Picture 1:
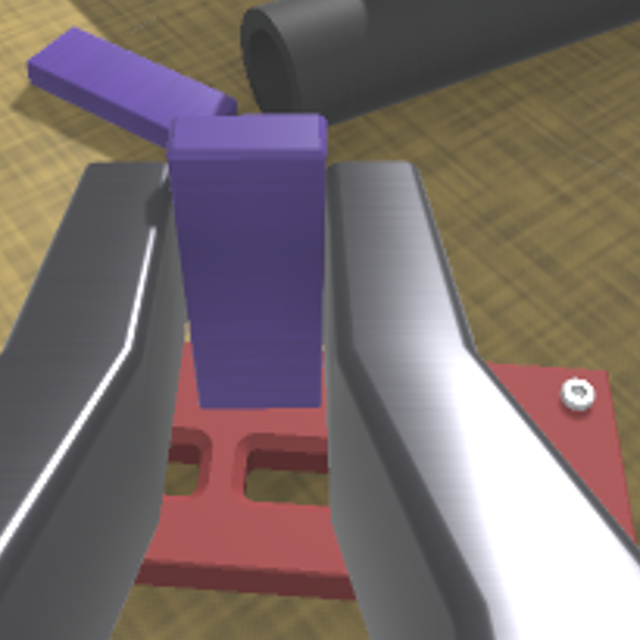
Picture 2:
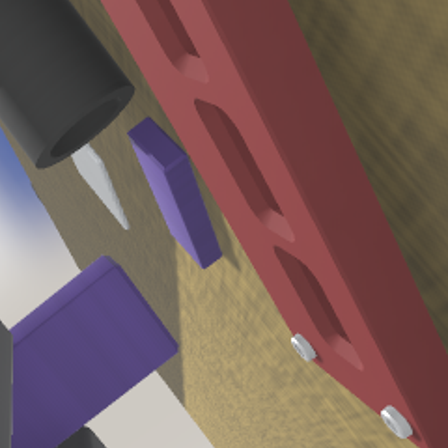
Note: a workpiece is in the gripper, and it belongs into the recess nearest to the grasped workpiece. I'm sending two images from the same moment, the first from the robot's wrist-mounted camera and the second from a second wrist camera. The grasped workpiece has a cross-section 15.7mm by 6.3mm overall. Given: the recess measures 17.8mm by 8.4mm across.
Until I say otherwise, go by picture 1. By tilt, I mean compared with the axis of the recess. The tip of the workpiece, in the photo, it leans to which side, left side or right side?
right
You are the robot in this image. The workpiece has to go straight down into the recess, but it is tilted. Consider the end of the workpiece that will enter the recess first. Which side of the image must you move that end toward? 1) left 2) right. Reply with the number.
1
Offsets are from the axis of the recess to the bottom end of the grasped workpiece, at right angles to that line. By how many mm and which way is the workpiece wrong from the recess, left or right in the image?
6.5 mm left
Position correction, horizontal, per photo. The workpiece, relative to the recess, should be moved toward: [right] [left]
Right
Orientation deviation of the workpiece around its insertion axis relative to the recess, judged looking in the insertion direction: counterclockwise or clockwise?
counterclockwise
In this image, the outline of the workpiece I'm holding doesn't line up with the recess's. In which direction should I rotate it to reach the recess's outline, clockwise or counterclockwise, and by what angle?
Clockwise, 4°.
